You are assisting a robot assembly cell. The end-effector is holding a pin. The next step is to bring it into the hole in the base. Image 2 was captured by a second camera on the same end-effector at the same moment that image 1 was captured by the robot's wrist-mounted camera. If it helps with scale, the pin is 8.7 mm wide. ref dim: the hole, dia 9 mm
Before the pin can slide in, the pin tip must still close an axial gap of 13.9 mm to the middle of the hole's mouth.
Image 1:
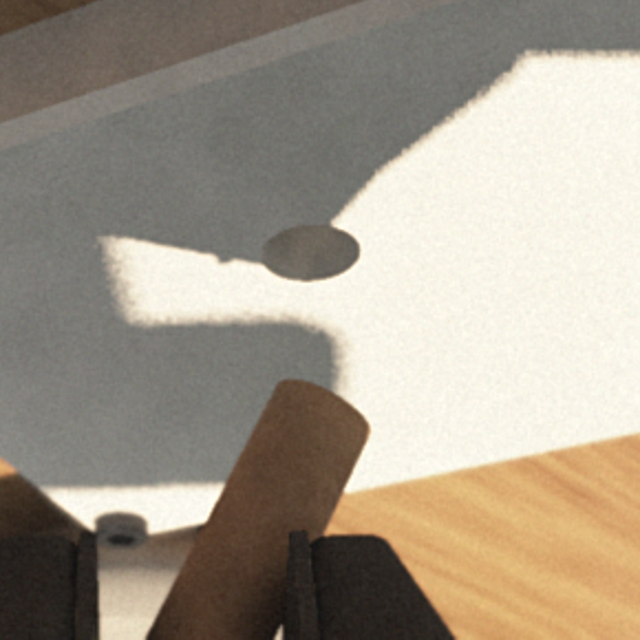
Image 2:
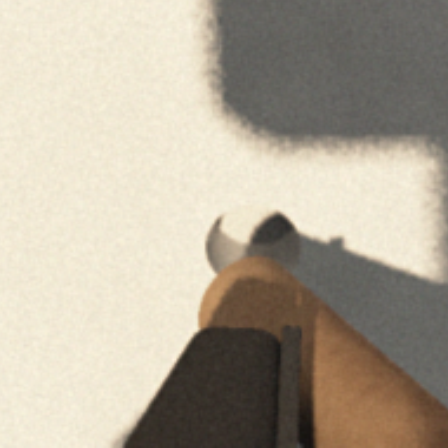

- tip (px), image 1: (323,410)
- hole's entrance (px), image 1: (310,254)
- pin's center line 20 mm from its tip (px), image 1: (213,630)
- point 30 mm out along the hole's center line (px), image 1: (342,589)
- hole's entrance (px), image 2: (253,247)
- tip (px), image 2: (246,306)
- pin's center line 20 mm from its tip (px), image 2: (372,427)
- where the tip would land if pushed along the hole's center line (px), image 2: (252,221)
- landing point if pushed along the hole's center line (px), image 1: (310,271)

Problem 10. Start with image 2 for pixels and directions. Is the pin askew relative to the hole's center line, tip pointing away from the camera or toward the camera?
away

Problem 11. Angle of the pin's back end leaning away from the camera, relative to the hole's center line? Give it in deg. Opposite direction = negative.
-7.2

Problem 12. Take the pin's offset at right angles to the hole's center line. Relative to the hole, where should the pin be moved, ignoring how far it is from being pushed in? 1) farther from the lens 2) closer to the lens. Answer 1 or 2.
1

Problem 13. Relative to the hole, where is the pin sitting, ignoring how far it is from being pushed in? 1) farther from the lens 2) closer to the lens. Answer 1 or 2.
2

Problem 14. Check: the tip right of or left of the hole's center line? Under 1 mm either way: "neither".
neither

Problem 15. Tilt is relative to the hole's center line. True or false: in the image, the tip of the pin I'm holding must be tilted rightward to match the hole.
True

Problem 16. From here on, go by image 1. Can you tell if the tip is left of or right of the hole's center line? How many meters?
left, 0.0002 m
